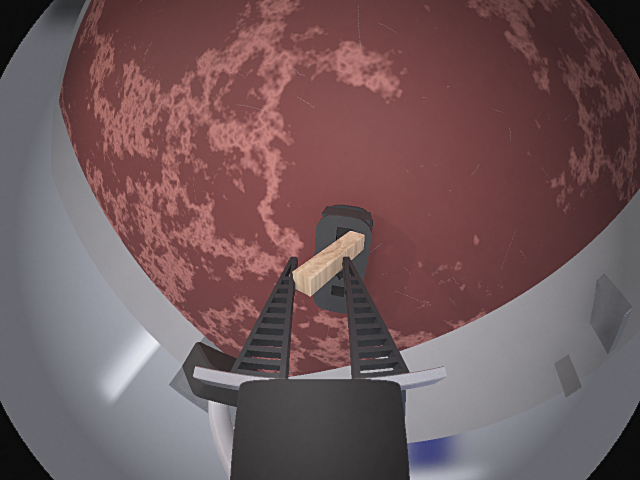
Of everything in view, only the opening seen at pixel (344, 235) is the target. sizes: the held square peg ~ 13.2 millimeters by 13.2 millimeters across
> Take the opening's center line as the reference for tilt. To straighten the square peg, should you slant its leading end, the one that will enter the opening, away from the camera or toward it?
away

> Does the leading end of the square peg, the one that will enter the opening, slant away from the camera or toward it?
toward

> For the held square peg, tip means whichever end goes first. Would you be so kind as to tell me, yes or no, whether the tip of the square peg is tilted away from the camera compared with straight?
No

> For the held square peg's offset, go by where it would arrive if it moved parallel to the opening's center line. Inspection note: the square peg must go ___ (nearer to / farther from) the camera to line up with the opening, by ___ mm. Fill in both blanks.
Farther from, 9 mm

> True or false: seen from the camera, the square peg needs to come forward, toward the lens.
False

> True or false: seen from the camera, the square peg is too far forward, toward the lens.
True

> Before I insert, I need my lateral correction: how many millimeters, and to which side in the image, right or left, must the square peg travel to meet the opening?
11 mm, left

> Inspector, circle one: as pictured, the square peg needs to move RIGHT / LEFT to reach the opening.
Left

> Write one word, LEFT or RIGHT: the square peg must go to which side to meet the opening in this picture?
LEFT

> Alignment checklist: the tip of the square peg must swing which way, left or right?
left

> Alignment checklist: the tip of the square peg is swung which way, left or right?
right

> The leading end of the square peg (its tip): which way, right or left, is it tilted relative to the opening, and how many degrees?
Right, 22°
